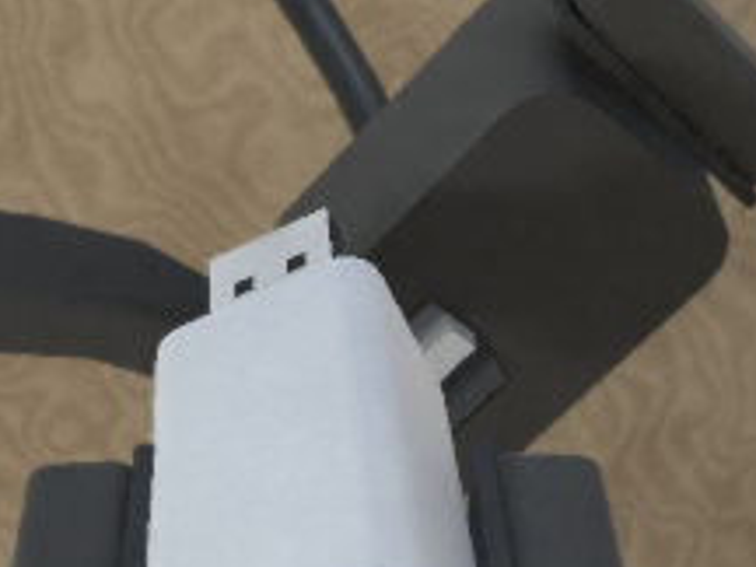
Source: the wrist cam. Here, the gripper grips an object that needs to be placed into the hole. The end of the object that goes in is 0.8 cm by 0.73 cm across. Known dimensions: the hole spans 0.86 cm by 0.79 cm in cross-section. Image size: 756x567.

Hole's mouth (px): [431, 376]
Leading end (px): [293, 278]
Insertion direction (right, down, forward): [0.00, -0.54, 0.84]
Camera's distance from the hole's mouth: 13.3 cm
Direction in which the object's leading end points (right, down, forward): [-0.03, -0.51, 0.86]
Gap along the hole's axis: 2.7 mm
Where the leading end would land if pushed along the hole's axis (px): [293, 257]

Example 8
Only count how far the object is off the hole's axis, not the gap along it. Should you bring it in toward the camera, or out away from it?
Out away from it

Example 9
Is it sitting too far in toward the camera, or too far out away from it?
Too far in toward the camera

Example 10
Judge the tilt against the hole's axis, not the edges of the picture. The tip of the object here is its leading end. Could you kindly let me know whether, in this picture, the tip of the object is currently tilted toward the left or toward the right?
The tip is tilted toward the left.

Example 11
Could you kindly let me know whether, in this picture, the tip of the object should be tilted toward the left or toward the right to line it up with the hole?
The tip should be tilted toward the right.

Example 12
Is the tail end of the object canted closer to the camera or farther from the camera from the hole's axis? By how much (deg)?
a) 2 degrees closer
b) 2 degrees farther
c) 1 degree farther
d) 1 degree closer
a

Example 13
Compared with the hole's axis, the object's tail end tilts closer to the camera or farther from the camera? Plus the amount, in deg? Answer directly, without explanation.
Closer, 2 degrees

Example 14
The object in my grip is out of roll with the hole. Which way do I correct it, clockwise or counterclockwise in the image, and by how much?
Counterclockwise, by 24°.

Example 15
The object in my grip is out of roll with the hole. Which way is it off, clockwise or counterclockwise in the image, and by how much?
Clockwise, by 24°.
